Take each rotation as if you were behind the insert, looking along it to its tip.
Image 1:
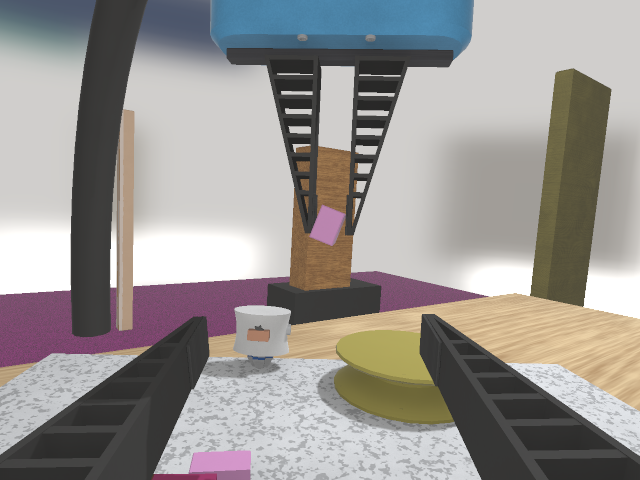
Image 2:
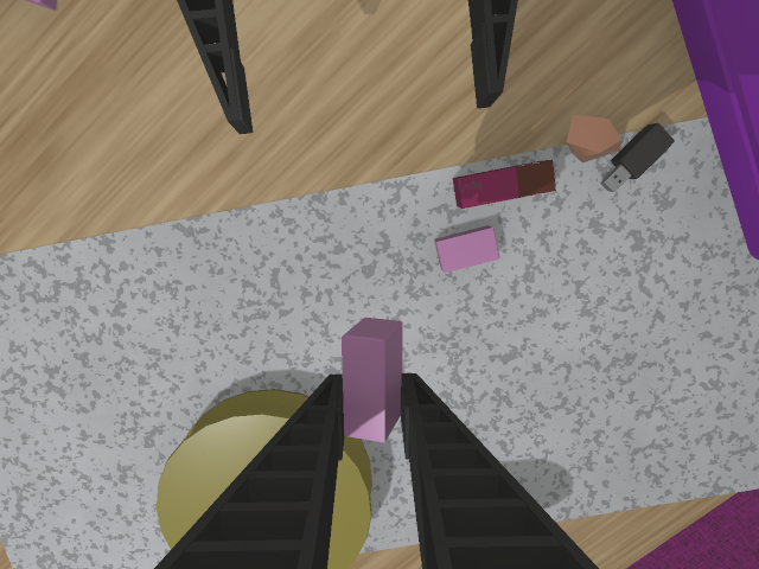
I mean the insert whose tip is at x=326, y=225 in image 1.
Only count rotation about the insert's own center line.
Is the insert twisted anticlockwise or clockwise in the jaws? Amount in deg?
anticlockwise, 20°
